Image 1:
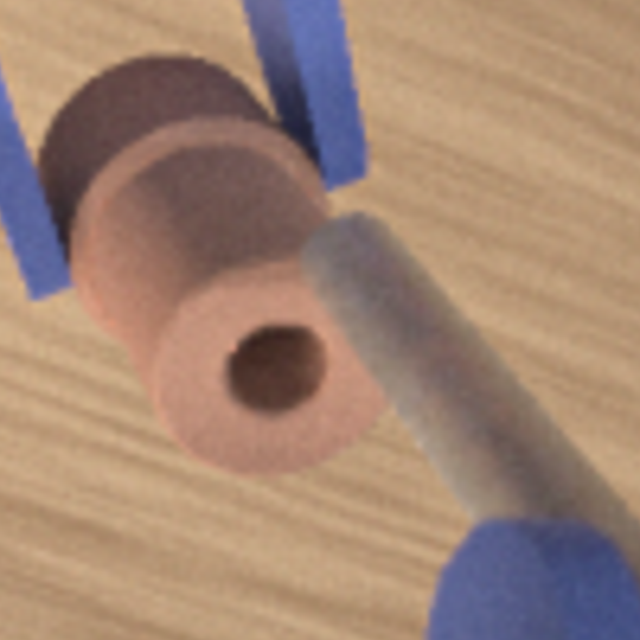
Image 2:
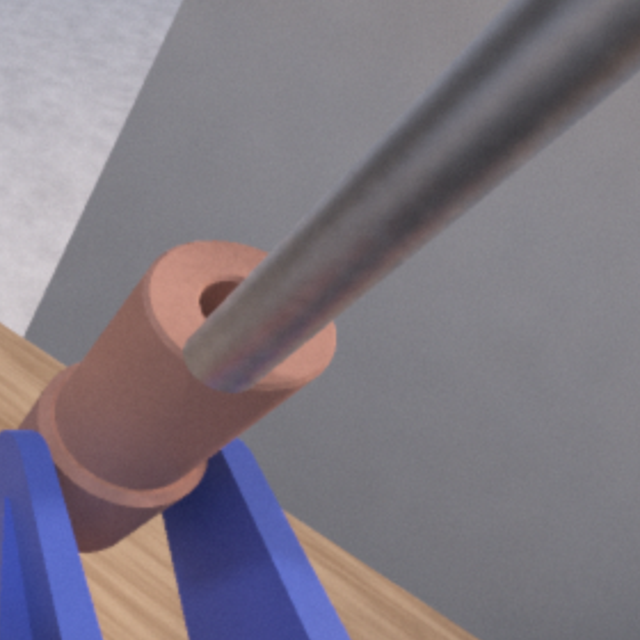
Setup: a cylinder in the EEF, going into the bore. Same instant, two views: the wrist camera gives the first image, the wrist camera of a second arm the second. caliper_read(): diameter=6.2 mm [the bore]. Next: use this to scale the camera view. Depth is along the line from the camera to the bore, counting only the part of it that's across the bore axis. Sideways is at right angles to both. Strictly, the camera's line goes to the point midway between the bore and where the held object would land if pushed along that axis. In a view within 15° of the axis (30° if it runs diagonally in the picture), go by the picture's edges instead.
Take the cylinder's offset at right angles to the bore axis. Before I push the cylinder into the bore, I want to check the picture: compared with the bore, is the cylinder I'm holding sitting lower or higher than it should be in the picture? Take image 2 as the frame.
lower
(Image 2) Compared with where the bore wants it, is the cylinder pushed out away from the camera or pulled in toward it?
Pulled in
